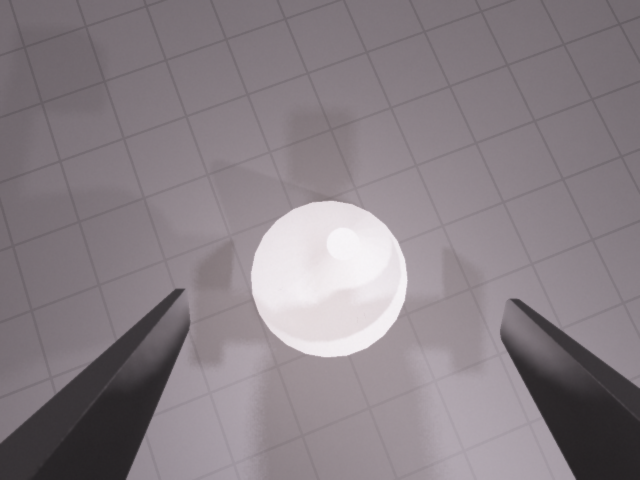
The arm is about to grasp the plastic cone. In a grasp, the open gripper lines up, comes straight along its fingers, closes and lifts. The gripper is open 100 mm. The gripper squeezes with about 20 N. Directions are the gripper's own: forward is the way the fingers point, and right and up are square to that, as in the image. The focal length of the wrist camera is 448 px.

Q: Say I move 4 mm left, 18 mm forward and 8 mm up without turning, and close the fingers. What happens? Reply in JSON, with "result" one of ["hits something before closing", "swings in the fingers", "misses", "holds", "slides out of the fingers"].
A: {"result": "holds"}
